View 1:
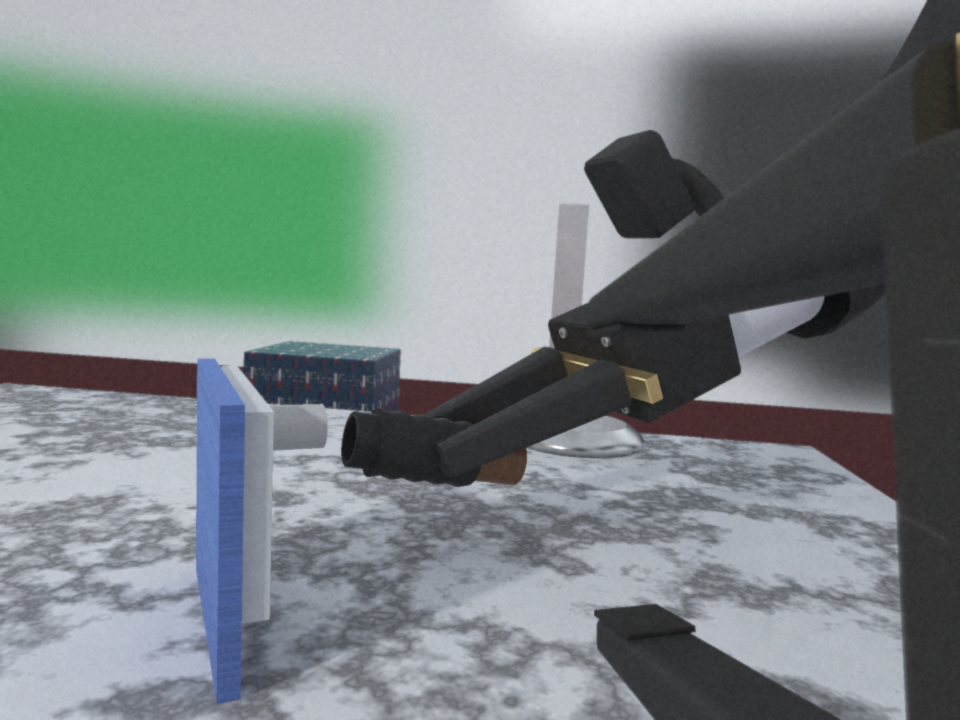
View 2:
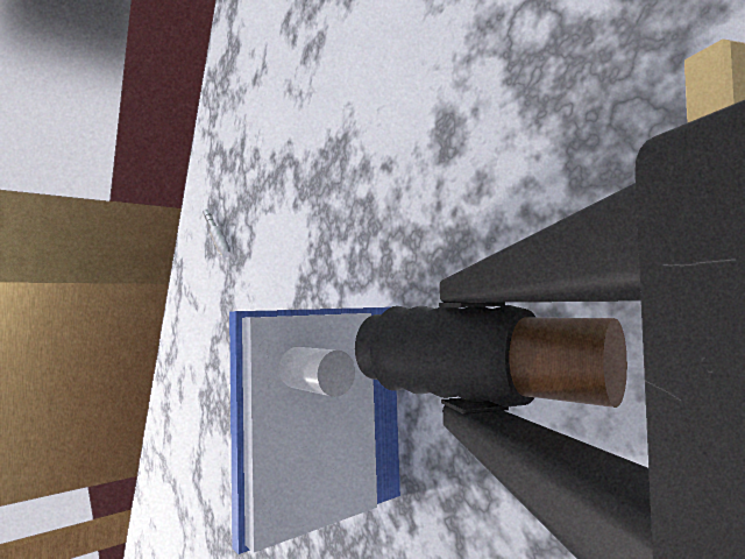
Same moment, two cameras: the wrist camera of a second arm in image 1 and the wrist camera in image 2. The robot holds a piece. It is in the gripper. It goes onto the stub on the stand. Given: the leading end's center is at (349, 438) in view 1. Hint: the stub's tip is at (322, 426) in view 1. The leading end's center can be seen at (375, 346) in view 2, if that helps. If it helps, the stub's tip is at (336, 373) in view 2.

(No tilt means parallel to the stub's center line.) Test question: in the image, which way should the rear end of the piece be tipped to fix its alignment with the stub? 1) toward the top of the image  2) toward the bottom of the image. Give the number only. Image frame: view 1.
1
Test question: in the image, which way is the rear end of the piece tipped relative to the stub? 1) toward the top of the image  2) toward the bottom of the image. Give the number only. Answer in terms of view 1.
2
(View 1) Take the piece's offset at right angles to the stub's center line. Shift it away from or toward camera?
Toward
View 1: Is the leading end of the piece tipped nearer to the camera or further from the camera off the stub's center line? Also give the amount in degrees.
1° nearer
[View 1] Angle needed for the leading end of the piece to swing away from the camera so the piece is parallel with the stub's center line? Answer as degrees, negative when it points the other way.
1
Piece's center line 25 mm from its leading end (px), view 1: (410, 447)
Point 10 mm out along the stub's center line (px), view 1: (349, 425)
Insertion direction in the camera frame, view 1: [-0.90, 0.00, -0.43]
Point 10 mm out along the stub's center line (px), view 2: (354, 376)
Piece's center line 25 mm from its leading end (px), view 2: (440, 350)
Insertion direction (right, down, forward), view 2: [-0.61, 0.07, 0.79]
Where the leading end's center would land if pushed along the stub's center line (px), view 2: (353, 345)
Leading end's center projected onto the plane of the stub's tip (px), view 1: (316, 440)
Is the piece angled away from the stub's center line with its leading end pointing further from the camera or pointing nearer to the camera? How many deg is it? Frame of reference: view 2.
10° nearer
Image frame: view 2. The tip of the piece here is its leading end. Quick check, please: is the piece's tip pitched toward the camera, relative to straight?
Yes
